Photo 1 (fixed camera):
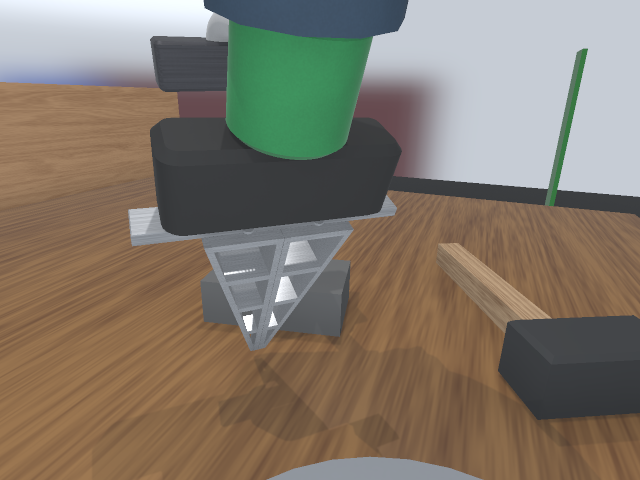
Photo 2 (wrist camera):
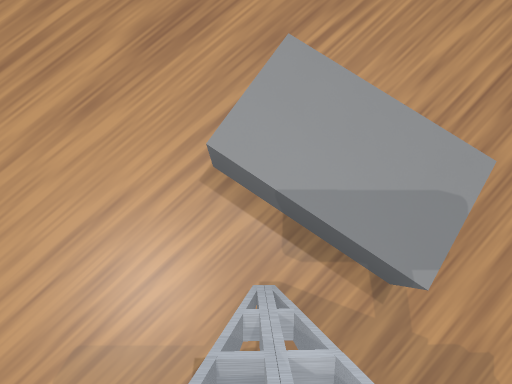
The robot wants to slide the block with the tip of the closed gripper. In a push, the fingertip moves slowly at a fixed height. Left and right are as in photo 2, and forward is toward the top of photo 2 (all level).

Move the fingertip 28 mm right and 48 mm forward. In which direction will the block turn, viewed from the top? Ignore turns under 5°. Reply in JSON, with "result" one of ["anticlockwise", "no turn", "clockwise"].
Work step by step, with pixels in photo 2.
The push goes from (263, 290) to (320, 189).
In photo 2, it goes mostly up.
The center of mass is at (341, 164). Projected to the push's height, it's at (336, 168).
The push's line passes through the center of mass.
Pushing up, through the center of mass, slides it with almost no turn.
Answer: {"result": "no turn"}

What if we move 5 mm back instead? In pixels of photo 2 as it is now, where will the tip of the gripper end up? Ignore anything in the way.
(263, 301)

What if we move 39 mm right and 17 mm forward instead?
(345, 253)

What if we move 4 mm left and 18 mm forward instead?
(255, 250)
